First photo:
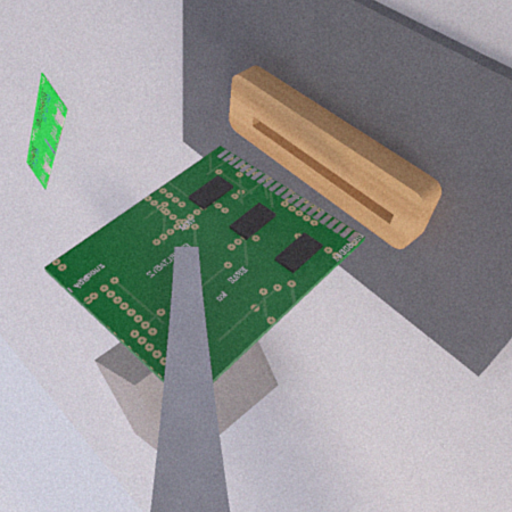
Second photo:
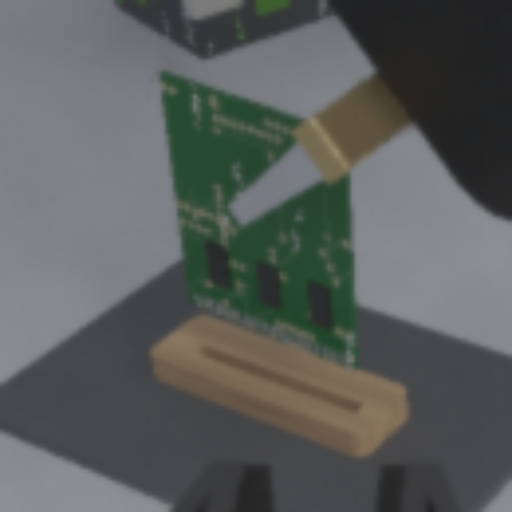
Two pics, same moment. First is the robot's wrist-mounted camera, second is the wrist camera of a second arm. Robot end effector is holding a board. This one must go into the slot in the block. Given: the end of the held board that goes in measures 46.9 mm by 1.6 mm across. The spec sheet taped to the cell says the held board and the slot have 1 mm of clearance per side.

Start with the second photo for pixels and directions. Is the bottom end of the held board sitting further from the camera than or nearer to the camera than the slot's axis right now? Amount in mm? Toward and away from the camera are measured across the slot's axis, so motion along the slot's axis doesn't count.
Nearer, 1 mm
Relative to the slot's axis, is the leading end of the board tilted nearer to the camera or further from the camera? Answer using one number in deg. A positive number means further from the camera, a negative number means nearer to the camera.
3
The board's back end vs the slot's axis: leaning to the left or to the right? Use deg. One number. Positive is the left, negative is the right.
-3
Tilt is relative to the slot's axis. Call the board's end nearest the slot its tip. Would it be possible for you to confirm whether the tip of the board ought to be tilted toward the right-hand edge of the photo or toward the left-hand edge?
It ought to be tilted toward the right-hand edge.
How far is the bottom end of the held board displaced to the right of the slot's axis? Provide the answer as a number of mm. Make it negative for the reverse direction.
1
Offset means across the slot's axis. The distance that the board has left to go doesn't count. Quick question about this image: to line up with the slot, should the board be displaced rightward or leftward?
It should be displaced leftward.
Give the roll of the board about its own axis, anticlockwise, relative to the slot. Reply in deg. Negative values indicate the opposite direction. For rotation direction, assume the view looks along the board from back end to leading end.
1
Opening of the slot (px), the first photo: (317, 166)
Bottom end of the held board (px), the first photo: (287, 189)
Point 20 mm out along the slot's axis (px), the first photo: (263, 202)
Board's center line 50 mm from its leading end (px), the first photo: (143, 304)
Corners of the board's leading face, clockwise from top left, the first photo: (222, 145), (364, 235), (362, 239), (221, 150)
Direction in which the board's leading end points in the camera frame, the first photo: [0.71, -0.54, 0.45]
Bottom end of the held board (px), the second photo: (271, 335)
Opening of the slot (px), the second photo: (275, 377)
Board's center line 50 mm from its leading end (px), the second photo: (254, 143)
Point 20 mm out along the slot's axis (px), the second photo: (263, 306)
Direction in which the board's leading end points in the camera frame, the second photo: [-0.04, 0.77, 0.64]
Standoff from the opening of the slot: 12 mm
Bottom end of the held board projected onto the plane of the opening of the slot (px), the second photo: (278, 378)
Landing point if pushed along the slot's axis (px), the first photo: (319, 168)
